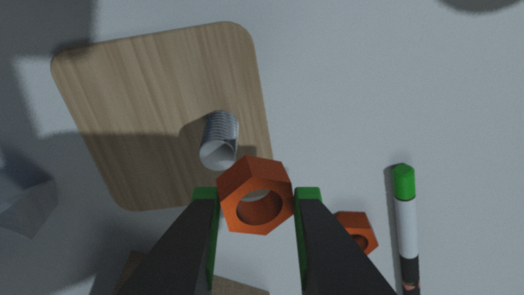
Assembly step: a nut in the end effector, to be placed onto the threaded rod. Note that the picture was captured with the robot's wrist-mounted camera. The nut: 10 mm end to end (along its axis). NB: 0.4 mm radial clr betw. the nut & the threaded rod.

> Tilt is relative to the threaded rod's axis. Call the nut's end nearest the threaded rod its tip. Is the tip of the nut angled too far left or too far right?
Too far left

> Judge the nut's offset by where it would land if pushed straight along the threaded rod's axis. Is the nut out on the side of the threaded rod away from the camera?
Yes

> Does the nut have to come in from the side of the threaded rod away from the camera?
Yes

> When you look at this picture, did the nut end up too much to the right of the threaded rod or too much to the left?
right

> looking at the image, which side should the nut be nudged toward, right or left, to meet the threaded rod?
left
